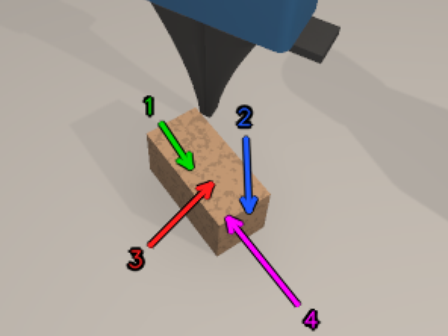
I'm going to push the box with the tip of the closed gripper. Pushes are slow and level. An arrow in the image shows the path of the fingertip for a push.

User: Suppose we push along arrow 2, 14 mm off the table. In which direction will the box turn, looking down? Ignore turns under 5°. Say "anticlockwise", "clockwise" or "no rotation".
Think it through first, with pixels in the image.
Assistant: The push goes from [245, 138] to [249, 210].
In the image, it goes mostly down.
The center of mass is at [206, 180]. Projected to the push's height, it's at [205, 184].
The push's line passes right of the center of mass.
Pushing down, right of the center of mass, turns it clockwise.
Answer: clockwise
